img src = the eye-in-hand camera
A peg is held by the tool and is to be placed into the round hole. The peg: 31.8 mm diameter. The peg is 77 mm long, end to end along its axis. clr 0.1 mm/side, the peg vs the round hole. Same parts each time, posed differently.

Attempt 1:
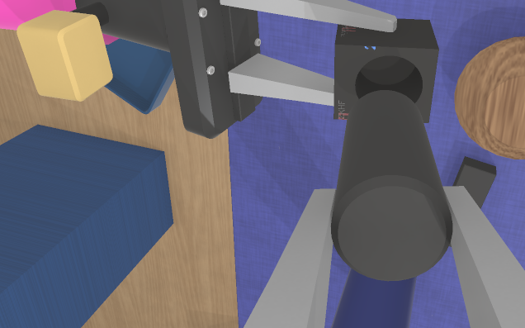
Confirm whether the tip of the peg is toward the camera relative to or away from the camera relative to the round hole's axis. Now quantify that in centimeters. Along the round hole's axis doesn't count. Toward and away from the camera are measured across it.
Away, 0.16 cm
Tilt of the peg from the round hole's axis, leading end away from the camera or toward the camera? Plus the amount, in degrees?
Away, 13°
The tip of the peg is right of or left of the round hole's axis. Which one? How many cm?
Left, 0.31 cm
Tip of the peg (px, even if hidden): (384, 124)
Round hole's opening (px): (388, 86)
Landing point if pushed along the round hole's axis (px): (382, 89)

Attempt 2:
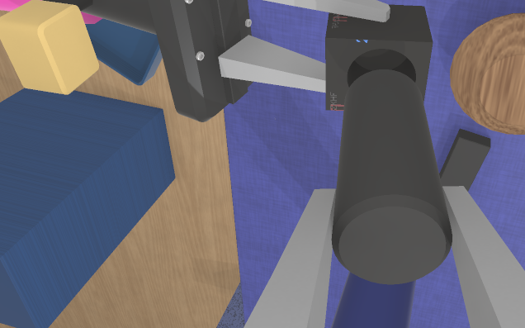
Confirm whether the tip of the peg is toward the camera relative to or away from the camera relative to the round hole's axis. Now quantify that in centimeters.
Toward, 0.61 cm
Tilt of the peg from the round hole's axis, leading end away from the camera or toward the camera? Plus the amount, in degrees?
Away, 8°
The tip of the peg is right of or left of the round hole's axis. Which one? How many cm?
Right, 0.03 cm
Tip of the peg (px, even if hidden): (383, 102)
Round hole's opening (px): (381, 78)
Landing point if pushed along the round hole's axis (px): (381, 67)

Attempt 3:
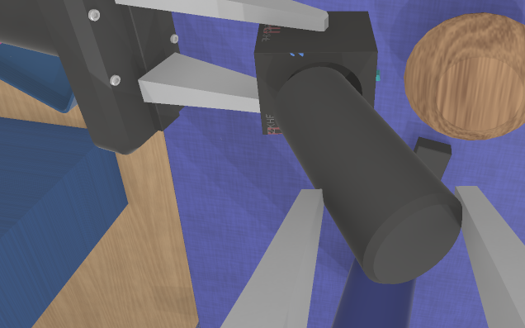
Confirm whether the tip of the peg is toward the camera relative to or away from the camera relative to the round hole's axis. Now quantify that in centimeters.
Toward, 0.27 cm
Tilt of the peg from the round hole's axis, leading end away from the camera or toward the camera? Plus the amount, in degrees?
Away, 3°
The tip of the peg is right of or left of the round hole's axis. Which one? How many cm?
Left, 0.49 cm
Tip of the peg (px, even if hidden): (311, 100)
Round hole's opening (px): (323, 95)
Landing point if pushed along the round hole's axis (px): (311, 90)

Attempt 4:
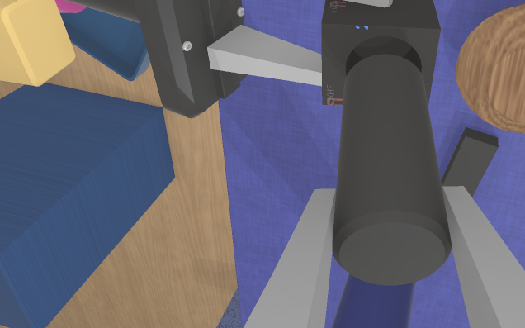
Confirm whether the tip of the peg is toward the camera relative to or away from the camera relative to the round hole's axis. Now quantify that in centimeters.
Toward, 0.01 cm
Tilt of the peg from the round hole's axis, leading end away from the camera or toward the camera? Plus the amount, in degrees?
0°
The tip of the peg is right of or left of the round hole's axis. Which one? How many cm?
Left, 0.01 cm
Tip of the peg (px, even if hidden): (384, 85)
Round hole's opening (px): (383, 69)
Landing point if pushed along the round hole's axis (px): (383, 69)

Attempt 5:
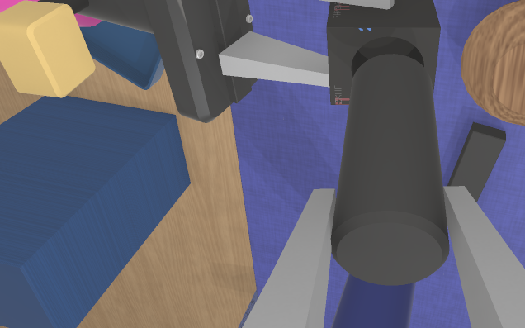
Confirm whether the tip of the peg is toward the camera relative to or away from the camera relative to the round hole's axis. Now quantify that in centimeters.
Toward, 0.44 cm
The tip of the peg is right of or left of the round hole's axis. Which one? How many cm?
Right, 0.12 cm
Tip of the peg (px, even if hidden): (391, 85)
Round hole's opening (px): (387, 68)
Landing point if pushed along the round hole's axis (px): (389, 60)

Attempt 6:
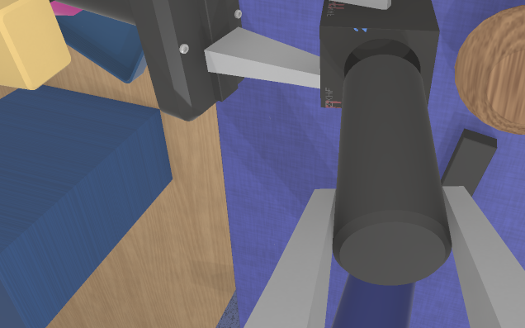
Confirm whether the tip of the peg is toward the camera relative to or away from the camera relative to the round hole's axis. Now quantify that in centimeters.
0.00 cm
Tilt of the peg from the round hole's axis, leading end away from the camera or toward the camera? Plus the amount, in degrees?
0°
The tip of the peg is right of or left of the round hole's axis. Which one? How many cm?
0.00 cm
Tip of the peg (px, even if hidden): (383, 85)
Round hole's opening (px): (382, 72)
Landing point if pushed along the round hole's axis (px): (382, 72)

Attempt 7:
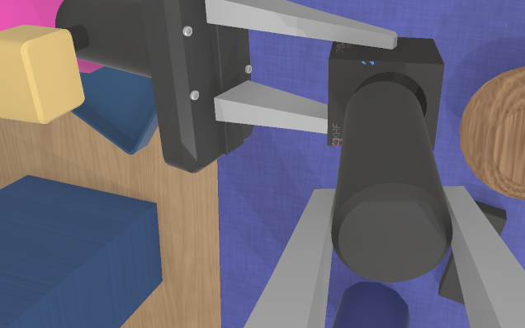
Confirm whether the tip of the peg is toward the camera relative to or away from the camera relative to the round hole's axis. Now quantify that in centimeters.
Away, 0.12 cm
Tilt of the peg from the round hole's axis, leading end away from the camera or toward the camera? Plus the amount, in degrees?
Away, 2°
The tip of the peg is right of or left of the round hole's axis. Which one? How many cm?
Left, 0.26 cm
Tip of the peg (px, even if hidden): (383, 115)
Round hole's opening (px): (389, 107)
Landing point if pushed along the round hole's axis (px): (383, 110)

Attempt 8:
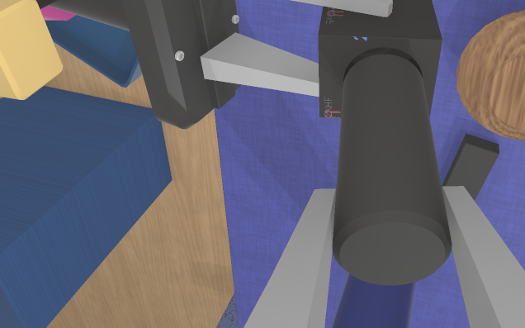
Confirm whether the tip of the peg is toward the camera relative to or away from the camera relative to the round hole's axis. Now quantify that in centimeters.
0.00 cm
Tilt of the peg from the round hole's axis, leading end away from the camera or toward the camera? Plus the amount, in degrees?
0°
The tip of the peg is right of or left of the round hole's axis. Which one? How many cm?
0.00 cm
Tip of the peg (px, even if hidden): (383, 85)
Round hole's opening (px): (383, 81)
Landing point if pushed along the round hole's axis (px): (383, 81)
